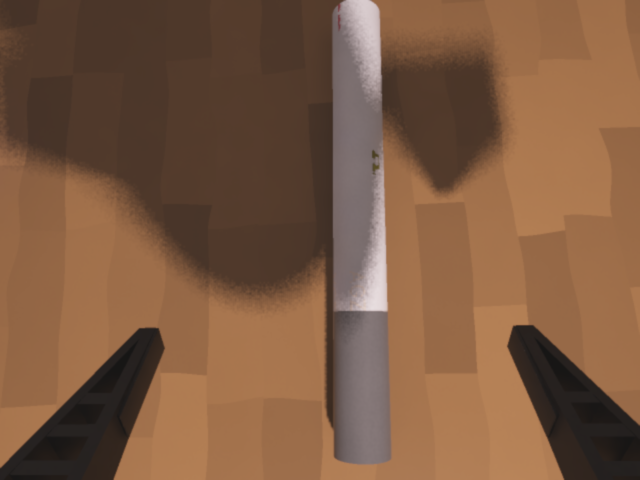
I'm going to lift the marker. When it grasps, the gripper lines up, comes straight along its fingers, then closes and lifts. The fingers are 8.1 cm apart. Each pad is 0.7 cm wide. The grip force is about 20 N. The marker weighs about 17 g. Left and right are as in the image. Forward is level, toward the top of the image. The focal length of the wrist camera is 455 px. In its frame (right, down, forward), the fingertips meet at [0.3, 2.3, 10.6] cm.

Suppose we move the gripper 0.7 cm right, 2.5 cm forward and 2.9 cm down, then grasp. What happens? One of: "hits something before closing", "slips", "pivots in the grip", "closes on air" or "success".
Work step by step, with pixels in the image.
Open fingertips: [225, 252] and [491, 249]
Their height above the table: 0.8 cm
Way in: clear.
The fingers overlap it by 1.4 cm from their tips.
Width at the pads: 1.5 cm
Once gripped, the pads press on it head-on.
Weight: about 17 g
Center of mass: [358, 215]
The pads can hold that.
Answer: success
